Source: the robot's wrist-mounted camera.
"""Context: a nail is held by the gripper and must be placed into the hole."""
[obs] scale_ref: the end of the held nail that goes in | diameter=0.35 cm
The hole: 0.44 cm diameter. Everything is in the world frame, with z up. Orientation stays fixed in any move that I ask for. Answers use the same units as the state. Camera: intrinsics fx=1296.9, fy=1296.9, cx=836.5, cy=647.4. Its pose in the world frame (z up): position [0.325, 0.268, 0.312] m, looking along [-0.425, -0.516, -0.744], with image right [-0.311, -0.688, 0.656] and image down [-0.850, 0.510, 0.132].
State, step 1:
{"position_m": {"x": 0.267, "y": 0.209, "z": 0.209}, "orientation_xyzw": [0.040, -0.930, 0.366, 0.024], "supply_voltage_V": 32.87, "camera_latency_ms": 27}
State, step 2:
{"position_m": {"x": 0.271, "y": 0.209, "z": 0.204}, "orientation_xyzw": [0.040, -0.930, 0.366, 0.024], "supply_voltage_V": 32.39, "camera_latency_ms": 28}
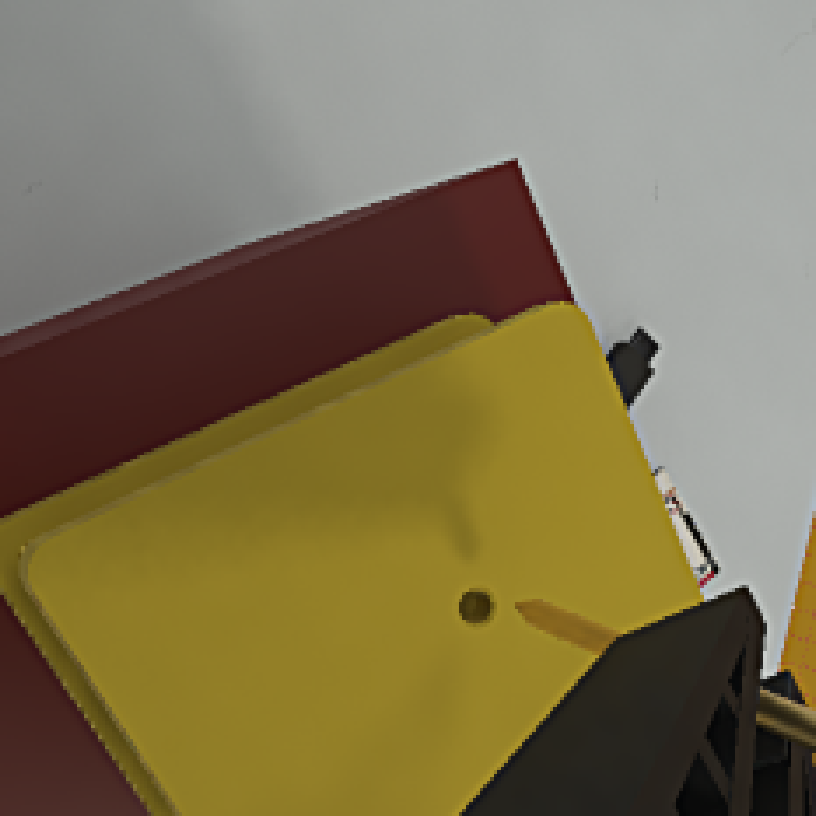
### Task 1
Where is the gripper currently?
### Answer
{"x": 0.271, "y": 0.209, "z": 0.204}
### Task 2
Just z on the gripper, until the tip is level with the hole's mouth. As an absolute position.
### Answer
{"x": 0.271, "y": 0.209, "z": 0.195}
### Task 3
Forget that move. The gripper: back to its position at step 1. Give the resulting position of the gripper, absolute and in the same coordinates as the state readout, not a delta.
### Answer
{"x": 0.267, "y": 0.209, "z": 0.209}
